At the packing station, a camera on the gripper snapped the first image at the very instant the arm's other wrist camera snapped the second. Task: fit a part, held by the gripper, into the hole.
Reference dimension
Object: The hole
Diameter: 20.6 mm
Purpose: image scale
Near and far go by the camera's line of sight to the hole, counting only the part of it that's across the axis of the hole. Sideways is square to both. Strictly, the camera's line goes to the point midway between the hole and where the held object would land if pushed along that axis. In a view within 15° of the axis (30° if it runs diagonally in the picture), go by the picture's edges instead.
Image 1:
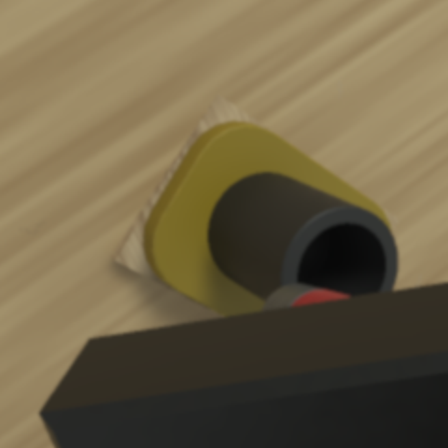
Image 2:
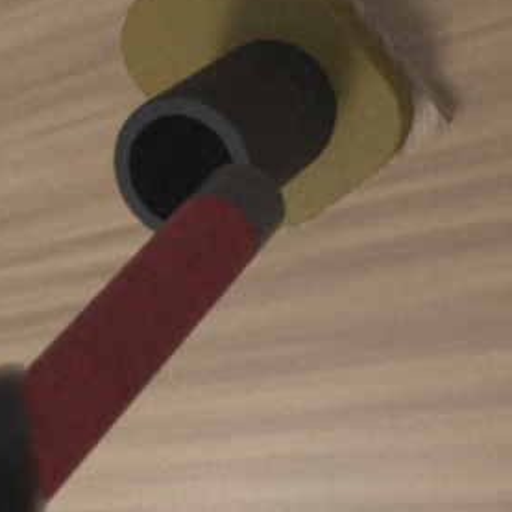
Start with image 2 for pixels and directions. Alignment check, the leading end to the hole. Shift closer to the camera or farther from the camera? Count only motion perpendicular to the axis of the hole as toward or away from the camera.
Farther
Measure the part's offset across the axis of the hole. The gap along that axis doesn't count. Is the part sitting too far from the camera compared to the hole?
No
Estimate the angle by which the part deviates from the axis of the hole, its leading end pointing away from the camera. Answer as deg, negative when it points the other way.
-6.8
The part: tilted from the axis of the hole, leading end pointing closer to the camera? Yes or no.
Yes
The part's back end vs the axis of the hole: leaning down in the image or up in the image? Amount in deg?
Down, 6.6°
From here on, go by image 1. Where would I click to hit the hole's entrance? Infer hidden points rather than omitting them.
(342, 271)
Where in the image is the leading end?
(292, 320)
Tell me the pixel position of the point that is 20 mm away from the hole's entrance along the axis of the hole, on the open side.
(394, 298)
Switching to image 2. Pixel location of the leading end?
(246, 199)
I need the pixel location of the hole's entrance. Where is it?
(180, 172)
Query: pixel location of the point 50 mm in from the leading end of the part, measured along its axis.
(87, 377)
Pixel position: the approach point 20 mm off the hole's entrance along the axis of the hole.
(123, 212)
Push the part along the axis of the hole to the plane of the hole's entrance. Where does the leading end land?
(272, 178)
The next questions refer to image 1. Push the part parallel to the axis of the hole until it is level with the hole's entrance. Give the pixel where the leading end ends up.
(268, 305)
